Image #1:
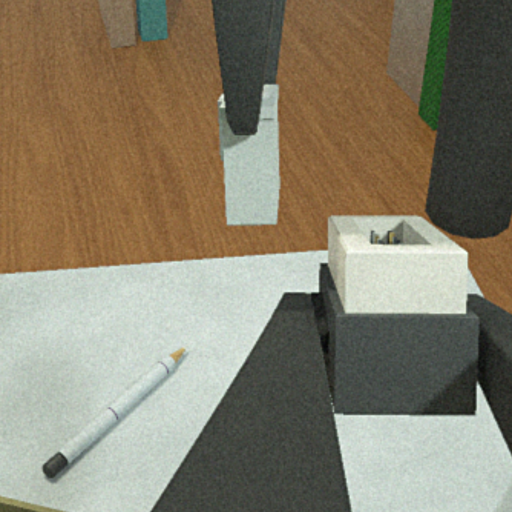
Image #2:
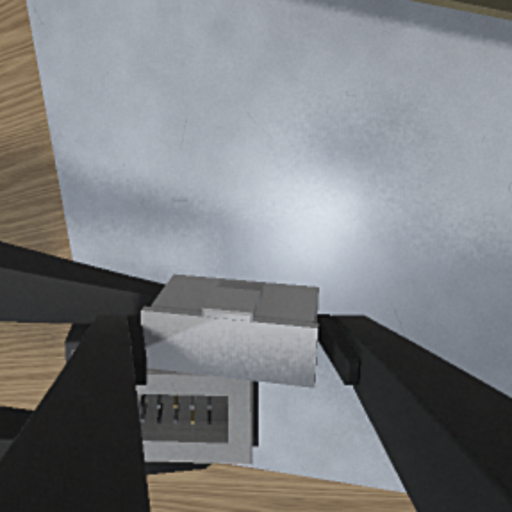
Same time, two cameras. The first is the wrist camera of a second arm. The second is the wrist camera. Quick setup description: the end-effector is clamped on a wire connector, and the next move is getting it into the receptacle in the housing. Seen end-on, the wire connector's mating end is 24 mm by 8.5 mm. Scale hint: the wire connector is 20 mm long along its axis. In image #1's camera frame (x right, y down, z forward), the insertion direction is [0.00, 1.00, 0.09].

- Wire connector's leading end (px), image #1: (255, 205)
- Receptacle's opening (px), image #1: (388, 230)
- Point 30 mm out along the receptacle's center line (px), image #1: (392, 47)
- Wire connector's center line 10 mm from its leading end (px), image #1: (253, 152)
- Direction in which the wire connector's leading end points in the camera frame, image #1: [0.04, 0.97, 0.25]
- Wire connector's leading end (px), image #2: (244, 304)
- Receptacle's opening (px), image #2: (158, 418)
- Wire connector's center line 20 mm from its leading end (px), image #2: (226, 347)
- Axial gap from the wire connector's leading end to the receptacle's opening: 2.1 mm
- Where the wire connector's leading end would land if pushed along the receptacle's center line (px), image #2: (243, 299)
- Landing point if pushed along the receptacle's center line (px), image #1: (255, 216)

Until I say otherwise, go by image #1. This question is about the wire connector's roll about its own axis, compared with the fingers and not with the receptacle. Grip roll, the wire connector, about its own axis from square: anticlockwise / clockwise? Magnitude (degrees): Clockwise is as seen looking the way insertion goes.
Clockwise, 0.4 degrees

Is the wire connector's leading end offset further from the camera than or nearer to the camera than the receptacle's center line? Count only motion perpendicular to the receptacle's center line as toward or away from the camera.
Further

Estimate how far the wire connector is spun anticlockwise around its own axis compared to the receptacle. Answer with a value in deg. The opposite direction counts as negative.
-2.2

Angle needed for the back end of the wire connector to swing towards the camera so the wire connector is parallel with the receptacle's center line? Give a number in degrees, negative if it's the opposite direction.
-9.0

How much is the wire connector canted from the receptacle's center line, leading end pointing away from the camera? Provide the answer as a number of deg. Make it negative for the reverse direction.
9.0

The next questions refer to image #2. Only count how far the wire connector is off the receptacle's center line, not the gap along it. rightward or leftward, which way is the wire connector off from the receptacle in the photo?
rightward

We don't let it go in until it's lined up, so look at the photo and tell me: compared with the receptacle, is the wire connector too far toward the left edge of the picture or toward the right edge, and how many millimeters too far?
Toward the right edge, 13.8 mm
